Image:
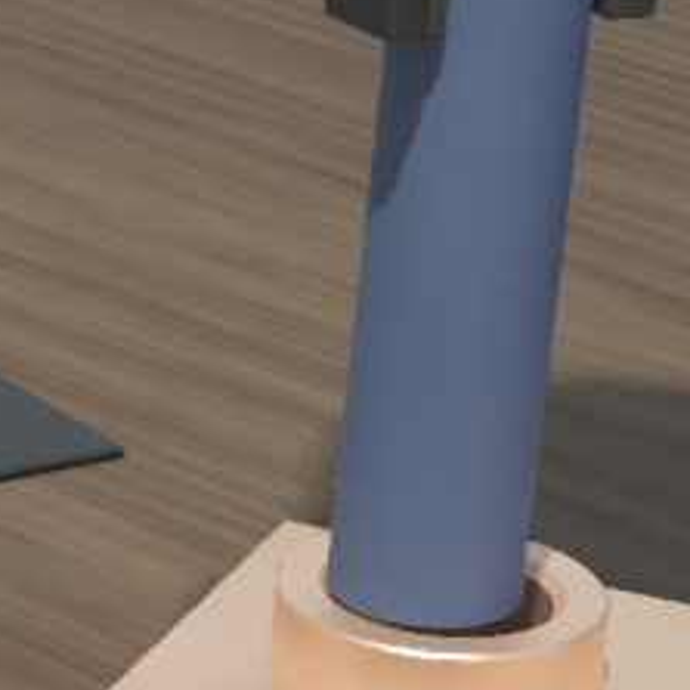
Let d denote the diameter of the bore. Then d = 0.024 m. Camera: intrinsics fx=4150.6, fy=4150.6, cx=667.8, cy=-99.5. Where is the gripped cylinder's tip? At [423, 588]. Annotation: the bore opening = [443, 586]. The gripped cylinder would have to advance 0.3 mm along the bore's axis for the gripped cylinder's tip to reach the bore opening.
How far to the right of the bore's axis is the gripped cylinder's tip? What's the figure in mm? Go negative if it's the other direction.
-2
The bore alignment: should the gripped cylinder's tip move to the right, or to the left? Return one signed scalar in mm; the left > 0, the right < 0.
-2
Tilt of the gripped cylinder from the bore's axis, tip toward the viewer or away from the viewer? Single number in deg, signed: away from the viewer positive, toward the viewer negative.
-1
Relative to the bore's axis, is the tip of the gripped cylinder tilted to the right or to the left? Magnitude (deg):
1 degree left
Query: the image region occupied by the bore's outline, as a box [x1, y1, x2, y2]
[331, 542, 555, 632]
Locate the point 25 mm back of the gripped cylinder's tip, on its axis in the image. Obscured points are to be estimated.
[449, 365]
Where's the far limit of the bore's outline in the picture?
[447, 543]
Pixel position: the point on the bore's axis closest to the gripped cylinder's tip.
[443, 583]
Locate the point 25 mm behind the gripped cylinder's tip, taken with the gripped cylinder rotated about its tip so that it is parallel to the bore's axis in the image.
[445, 365]
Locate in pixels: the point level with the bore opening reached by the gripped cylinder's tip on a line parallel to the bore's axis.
[423, 591]
